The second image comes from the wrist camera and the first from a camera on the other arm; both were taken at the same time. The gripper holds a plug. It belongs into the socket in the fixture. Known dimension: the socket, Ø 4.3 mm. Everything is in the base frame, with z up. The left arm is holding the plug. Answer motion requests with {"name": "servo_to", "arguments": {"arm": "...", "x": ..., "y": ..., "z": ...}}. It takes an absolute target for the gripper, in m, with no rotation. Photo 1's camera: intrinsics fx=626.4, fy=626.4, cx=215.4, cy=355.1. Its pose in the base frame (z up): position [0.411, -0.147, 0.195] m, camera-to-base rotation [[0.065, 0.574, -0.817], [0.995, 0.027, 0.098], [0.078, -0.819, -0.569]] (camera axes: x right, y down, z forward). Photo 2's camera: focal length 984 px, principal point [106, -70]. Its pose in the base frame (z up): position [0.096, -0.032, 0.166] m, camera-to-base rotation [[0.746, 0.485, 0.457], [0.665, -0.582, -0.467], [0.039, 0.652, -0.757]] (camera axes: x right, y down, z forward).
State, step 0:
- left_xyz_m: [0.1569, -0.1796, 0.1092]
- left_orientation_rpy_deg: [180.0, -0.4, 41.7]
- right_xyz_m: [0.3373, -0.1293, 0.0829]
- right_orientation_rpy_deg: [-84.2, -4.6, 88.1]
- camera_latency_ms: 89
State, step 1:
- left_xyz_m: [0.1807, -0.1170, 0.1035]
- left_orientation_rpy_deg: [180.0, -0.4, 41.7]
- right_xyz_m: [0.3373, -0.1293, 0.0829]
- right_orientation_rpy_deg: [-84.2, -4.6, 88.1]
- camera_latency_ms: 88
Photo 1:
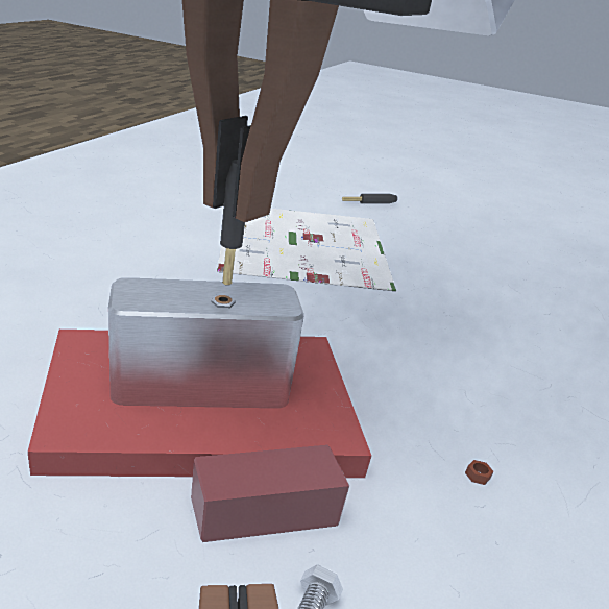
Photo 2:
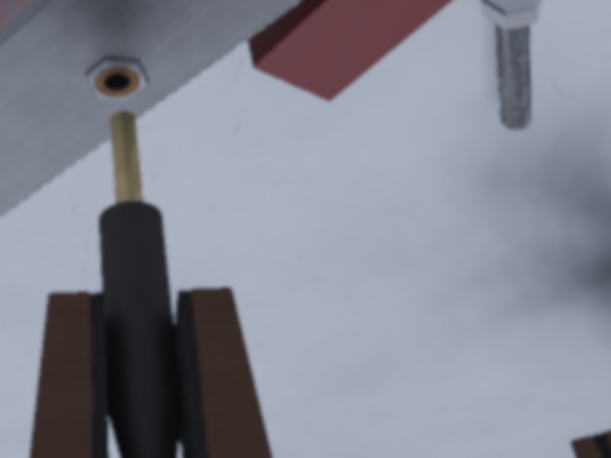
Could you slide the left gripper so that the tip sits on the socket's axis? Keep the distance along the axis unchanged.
{"name": "servo_to", "arguments": {"arm": "left", "x": 0.1809, "y": -0.1179, "z": 0.1035}}
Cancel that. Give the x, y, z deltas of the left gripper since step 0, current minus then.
[0.0238, 0.0626, -0.0057]
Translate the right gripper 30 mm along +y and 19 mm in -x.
{"name": "servo_to", "arguments": {"arm": "right", "x": 0.3183, "y": -0.0993, "z": 0.0829}}
